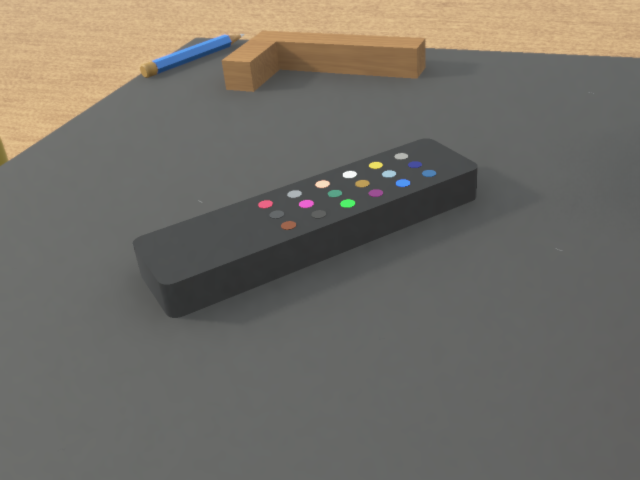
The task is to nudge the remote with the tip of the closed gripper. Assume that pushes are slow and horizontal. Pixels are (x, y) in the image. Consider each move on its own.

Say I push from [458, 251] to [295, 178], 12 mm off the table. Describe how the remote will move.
It slides, and turns counterclockwise by about 45° (seen from above).

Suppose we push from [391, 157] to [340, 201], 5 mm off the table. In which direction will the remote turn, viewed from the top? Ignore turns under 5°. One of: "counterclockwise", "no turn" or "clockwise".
clockwise

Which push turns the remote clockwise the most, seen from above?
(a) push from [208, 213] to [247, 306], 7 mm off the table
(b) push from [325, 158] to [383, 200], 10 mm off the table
(b)

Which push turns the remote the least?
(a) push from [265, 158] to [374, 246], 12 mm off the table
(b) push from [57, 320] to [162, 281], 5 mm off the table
(b)

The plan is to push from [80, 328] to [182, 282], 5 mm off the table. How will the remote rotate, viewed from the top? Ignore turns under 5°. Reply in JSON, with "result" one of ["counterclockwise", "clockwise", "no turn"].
{"result": "no turn"}

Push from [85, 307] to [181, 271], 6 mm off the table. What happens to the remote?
It slides along with almost no turn.

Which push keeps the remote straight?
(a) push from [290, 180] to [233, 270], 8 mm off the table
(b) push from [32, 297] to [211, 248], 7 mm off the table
(b)

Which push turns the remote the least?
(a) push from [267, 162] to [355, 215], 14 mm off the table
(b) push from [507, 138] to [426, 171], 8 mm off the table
(b)
